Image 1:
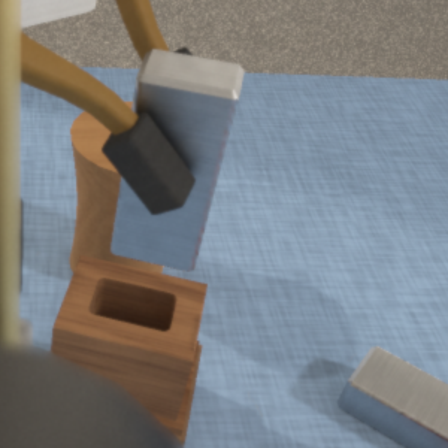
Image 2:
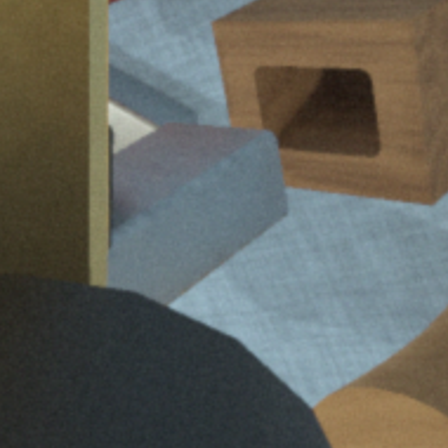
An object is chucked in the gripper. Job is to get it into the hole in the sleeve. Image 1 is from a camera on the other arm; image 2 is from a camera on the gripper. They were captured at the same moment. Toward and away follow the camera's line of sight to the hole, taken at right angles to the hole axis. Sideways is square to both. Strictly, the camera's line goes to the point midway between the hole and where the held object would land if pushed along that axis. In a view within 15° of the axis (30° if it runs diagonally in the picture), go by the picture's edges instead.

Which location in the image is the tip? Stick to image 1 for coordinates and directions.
[155, 249]

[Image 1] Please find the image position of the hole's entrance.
[133, 303]

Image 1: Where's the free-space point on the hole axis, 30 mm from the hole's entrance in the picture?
[151, 207]

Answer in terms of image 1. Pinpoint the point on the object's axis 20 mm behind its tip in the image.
[169, 178]

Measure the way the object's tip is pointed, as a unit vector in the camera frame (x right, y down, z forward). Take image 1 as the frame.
[-0.05, 0.72, 0.69]

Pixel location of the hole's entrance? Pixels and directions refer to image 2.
[315, 110]

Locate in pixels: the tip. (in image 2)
[229, 165]

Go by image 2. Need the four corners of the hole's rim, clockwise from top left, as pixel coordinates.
[251, 65], [371, 68], [382, 158], [266, 147]

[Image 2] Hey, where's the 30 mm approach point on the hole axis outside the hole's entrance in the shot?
[184, 197]

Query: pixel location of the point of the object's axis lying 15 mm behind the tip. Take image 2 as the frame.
[157, 212]

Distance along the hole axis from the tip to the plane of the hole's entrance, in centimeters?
1.75 cm

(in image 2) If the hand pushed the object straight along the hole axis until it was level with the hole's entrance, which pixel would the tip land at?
[301, 117]

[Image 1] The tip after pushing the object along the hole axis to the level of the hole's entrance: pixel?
[144, 302]

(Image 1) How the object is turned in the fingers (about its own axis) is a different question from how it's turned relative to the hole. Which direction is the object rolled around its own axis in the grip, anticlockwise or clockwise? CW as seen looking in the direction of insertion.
anticlockwise

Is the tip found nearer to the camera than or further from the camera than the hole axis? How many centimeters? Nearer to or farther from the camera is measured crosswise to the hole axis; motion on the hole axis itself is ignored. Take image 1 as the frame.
0.11 cm further

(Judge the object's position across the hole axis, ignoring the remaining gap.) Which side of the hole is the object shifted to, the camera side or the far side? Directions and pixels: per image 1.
The far side, 1.1 mm.

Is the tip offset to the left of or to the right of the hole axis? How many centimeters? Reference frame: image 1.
0.26 cm right

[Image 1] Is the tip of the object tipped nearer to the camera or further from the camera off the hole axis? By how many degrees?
0.1 deg nearer
